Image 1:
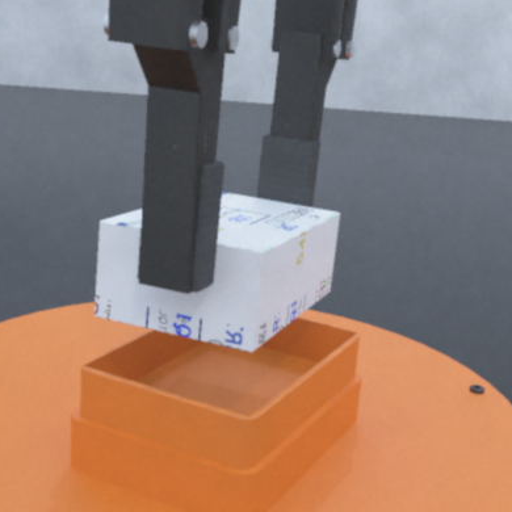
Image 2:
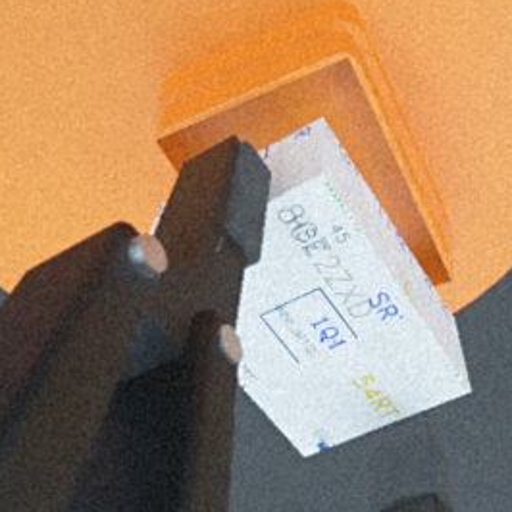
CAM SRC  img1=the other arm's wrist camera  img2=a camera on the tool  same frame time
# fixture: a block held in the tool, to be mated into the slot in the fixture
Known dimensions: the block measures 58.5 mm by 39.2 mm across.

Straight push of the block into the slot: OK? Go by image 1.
No. Tilt the block's rear end 2 degrees toward the camera, pivoting on its leading end. Roll it 6 degrees clockwise, as seen from its rear end. Move the block 3 mm right and 2 mm away from the camera. Then guide it straight in.
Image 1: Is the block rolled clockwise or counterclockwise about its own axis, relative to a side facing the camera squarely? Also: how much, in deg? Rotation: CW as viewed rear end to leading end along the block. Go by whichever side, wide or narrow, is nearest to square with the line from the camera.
clockwise, 22 degrees
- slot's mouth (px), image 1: (231, 347)
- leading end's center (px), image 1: (223, 303)
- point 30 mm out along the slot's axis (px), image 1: (240, 237)
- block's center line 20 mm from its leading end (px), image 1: (230, 226)
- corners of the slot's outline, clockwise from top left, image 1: (83, 365), (219, 297), (357, 332), (249, 416)
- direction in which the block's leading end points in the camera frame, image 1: [-0.12, 0.96, 0.26]
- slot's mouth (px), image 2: (313, 215)
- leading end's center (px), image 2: (313, 263)
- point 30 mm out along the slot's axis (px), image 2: (314, 303)
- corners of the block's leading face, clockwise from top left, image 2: (160, 204), (322, 116), (453, 317), (306, 380)
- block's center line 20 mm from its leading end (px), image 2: (312, 324)
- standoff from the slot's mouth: 13 mm
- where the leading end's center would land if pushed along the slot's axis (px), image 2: (313, 228)
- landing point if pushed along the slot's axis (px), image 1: (219, 350)
